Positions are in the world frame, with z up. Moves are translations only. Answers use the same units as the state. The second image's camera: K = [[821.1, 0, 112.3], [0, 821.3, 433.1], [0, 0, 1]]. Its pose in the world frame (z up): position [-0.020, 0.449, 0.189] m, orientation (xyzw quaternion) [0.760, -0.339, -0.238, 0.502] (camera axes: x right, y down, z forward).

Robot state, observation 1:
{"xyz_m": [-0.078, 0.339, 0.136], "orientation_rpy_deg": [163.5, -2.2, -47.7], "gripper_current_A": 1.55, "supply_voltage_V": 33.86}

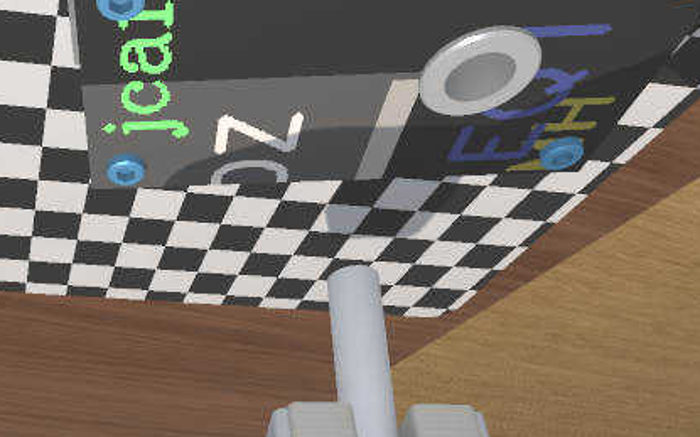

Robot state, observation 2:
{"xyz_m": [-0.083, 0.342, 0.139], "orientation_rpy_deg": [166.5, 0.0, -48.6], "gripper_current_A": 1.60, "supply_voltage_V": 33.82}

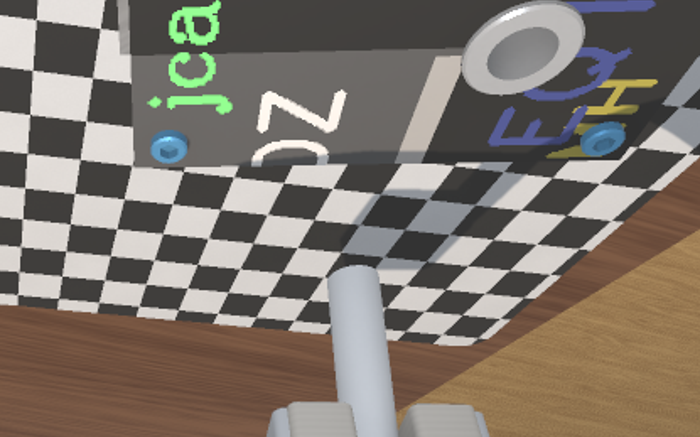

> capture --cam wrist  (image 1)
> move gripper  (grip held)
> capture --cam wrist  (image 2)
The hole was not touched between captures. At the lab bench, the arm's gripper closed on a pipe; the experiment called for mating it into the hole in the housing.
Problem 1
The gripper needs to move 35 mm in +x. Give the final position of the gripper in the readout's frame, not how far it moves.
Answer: [-0.048, 0.342, 0.139]
